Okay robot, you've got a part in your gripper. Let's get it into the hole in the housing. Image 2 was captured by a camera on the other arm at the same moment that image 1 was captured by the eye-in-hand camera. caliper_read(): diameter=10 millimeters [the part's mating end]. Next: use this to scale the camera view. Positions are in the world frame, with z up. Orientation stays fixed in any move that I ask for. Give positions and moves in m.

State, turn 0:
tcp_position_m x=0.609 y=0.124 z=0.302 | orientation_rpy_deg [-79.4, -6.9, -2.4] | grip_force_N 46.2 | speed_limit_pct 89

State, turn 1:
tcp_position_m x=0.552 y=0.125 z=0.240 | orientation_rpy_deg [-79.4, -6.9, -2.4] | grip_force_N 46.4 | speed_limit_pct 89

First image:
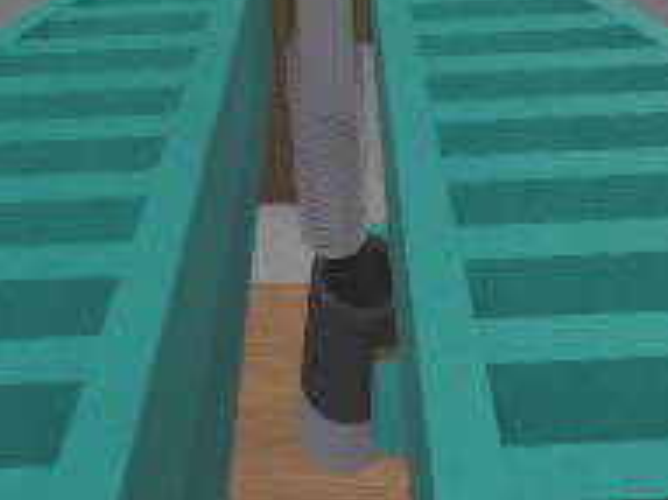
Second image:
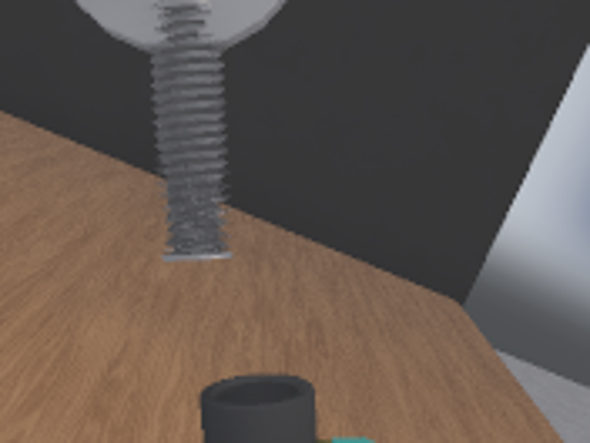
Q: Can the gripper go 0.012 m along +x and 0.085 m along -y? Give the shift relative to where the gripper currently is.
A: x=0.012 y=-0.085 z=0.000
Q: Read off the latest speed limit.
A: 89%
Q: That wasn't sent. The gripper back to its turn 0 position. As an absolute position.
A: x=0.609 y=0.124 z=0.302
